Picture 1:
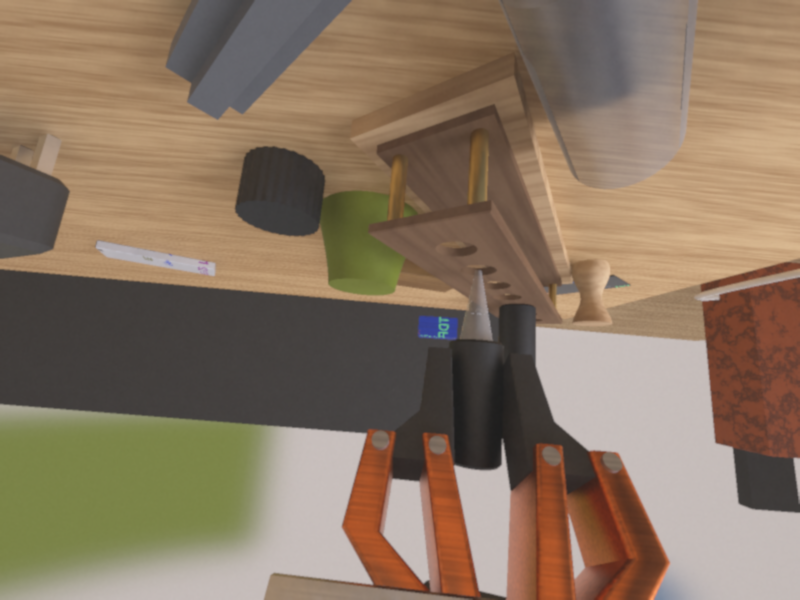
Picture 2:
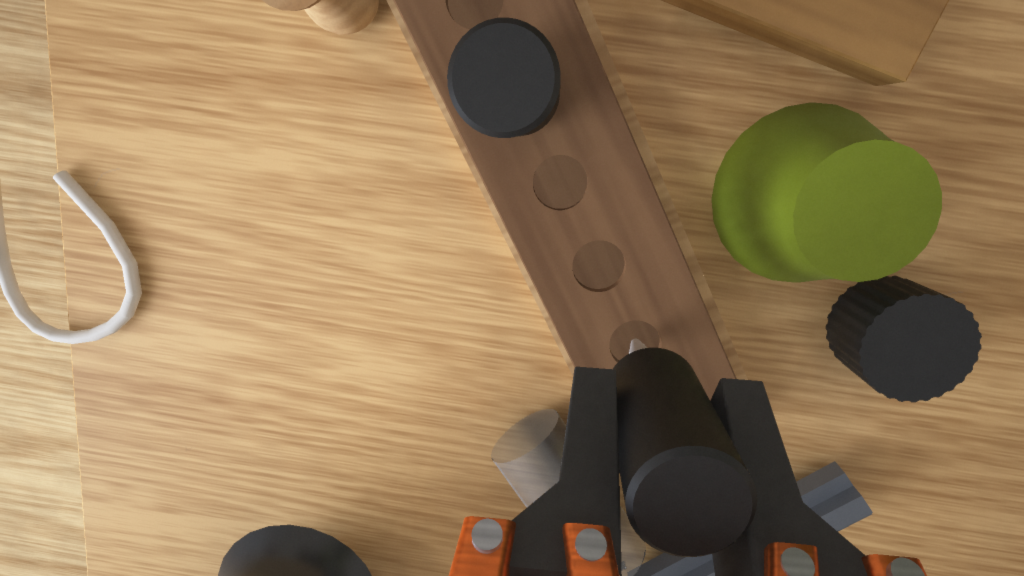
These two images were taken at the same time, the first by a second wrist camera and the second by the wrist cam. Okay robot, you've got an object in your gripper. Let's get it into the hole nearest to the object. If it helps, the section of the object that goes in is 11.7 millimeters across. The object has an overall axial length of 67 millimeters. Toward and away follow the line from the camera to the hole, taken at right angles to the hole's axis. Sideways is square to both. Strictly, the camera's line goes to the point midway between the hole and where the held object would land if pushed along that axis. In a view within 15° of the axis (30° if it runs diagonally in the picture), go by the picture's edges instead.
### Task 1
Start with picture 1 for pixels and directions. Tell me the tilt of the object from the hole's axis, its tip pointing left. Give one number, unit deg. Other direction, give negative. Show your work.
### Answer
Tip at (478, 271)
50 mm back along its center line: (473, 409)
If it were straight, that would be at (473, 409)
The difference has a component of 0.6 px right
At about 2.98 px/mm, that's 0.6 / 2.98 = 0.2 mm
Its tail end leans asin(0.2 / 50) = 0° that way
=> 0

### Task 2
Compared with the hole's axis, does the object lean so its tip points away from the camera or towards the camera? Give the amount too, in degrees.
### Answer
1 degree away

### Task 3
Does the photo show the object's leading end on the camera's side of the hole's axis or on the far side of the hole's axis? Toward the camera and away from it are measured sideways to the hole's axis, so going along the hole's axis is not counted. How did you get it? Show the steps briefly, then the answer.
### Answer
Picture 1: tip at (478, 271), hole at (478, 270)
Picture 2: tip at (635, 342), hole at (635, 344)
Let g be the gap along the axis, d the offset away from picture 1's camera, and s the offset to the right in picture 1
s ≈ -0.1 mm
In picture 1 it looks 0.3 mm out along the axis: 0.95 g + 0.3 d = 0.3
In picture 2 it looks -0.5 mm out along the axis: 0.37 g - 0.9 d - 0.22 s = -0.5
Solving: g = 0.1 mm, d = 0.6 mm
=> Far side
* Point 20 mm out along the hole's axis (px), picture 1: (476, 323)
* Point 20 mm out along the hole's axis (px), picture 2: (646, 376)
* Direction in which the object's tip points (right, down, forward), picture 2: [0.07, -0.28, 0.96]
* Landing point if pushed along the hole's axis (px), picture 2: (635, 342)
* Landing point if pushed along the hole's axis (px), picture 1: (478, 270)

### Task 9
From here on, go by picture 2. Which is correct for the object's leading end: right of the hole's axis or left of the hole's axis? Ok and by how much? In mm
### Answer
0.2 mm right

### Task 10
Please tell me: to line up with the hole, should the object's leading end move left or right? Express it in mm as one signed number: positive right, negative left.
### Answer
-0.2
